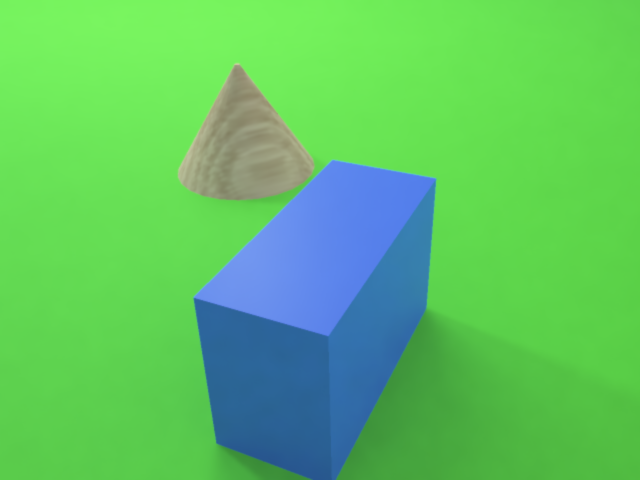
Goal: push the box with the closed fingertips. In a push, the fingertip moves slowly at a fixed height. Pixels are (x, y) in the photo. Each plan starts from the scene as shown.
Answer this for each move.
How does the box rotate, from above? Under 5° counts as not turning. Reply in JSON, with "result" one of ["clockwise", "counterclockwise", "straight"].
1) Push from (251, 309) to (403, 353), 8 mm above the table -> {"result": "clockwise"}
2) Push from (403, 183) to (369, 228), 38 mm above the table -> {"result": "straight"}
